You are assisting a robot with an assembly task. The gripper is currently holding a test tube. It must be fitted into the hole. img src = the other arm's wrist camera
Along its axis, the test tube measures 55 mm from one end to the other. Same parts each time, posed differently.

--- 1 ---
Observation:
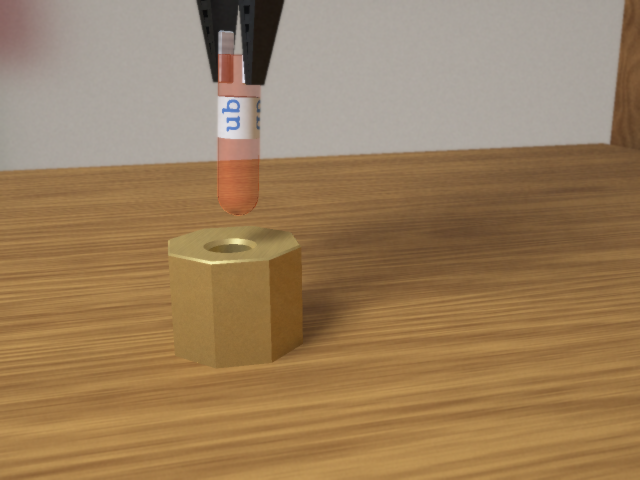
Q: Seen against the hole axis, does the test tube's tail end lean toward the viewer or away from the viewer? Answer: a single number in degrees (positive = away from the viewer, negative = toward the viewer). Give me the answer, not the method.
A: 2

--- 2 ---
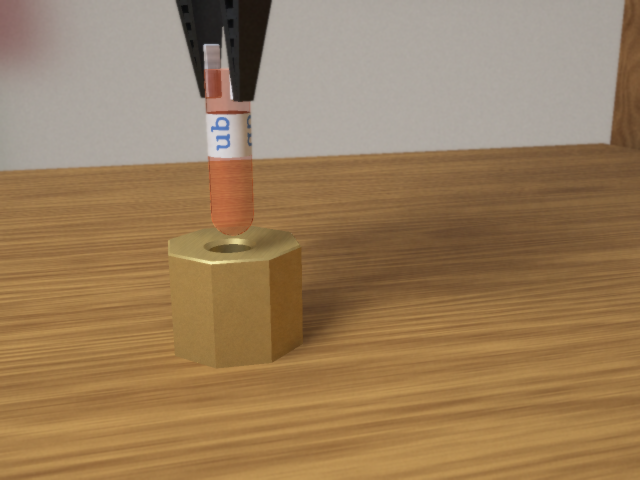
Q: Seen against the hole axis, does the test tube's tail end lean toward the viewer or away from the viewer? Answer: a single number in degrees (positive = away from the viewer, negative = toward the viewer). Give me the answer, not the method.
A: 0

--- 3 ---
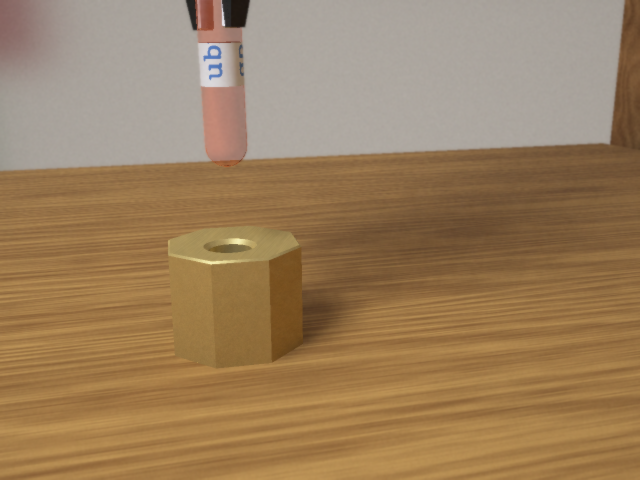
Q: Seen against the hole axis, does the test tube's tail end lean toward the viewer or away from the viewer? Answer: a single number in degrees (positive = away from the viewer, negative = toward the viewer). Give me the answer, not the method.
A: -2

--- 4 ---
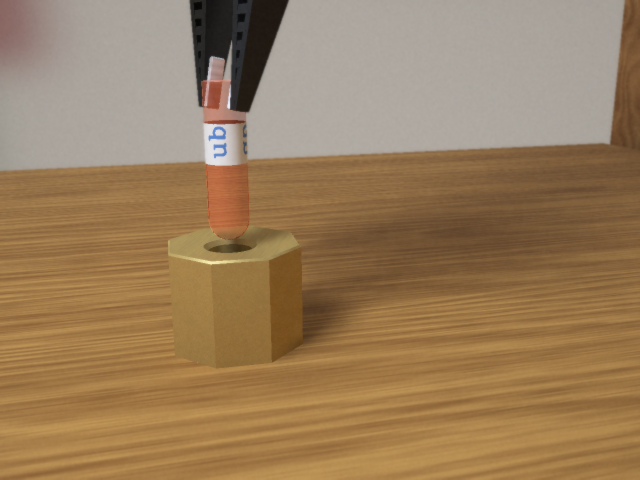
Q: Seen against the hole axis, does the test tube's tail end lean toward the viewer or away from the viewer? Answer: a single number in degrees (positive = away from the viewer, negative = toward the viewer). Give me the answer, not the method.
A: 0
